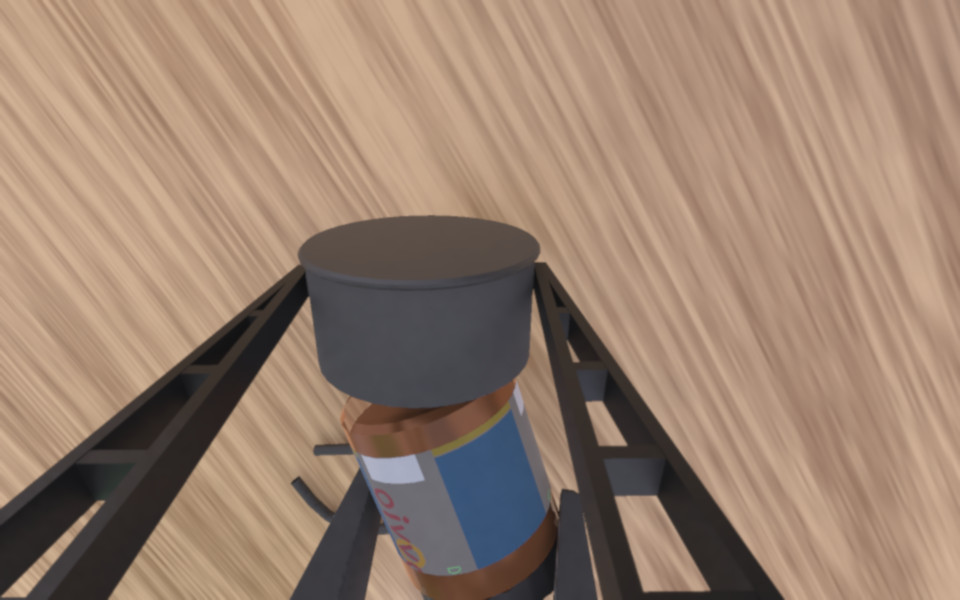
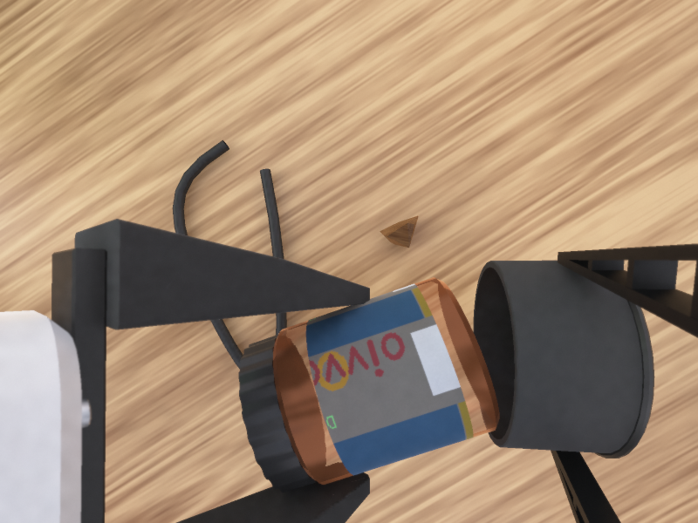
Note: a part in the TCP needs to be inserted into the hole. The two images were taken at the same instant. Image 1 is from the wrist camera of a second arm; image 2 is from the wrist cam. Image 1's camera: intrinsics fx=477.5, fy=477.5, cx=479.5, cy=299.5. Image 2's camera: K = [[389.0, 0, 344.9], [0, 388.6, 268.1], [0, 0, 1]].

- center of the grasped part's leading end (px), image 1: [423, 377]
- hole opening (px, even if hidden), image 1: [426, 347]
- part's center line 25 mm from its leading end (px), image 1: [447, 442]
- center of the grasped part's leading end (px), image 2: [465, 348]
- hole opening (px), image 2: [490, 349]
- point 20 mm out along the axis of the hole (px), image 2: [434, 348]
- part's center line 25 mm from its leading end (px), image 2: [400, 370]
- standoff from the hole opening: 9 mm
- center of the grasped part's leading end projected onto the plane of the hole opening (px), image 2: [491, 349]
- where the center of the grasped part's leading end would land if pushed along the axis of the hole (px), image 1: [421, 351]
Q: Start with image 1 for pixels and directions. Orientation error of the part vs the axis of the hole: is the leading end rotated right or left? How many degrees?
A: 17 degrees left
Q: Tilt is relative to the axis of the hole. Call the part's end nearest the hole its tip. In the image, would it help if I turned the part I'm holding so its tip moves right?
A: Yes
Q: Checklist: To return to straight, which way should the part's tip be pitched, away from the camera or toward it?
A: The tip should be pitched 10° toward the camera.
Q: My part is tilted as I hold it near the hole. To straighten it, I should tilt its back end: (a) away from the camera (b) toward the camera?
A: a
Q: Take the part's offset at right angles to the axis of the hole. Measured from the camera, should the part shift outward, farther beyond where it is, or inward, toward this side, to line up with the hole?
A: Outward
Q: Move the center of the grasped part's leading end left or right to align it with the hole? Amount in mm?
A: 1 mm right
